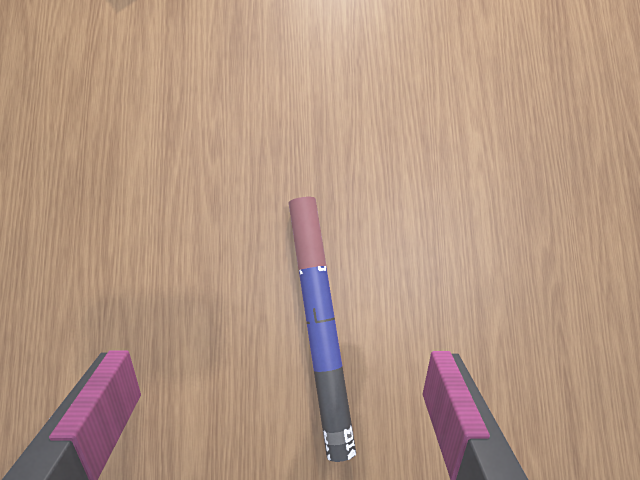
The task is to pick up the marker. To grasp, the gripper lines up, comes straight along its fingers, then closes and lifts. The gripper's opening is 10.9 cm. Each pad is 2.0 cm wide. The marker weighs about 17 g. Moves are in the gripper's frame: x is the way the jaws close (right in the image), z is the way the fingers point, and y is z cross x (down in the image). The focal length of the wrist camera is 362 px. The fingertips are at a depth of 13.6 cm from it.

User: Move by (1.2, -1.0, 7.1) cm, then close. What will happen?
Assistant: It slips out of the fingers as they lift.

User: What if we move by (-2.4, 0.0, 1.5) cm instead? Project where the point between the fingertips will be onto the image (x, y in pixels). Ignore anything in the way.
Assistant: (226, 344)

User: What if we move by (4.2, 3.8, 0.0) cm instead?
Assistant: (383, 439)

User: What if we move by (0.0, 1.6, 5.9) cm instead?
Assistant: (291, 310)

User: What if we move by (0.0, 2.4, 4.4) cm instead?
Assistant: (290, 341)
